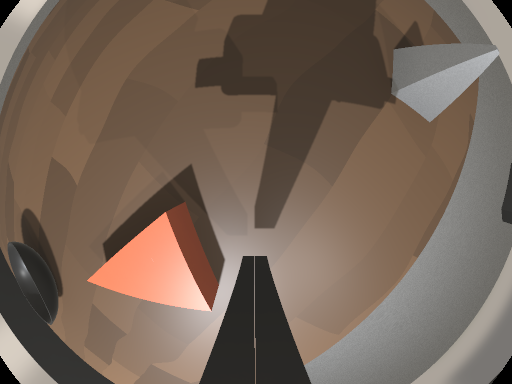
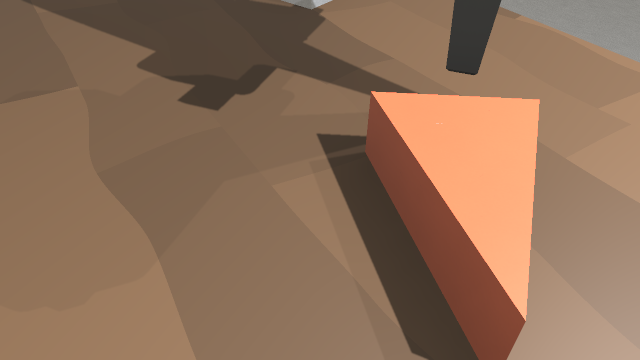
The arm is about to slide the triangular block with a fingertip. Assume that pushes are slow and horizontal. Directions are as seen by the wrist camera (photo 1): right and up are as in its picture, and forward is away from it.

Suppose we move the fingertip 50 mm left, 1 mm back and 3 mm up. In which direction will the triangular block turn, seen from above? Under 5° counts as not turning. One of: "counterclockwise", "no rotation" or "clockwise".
counterclockwise

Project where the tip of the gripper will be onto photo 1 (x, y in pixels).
(170, 256)

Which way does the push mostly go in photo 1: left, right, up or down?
left

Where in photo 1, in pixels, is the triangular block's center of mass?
(153, 264)

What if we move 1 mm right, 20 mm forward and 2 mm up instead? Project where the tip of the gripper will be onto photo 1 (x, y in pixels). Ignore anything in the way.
(256, 250)

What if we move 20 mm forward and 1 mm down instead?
(255, 255)

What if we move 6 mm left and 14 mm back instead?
(241, 275)
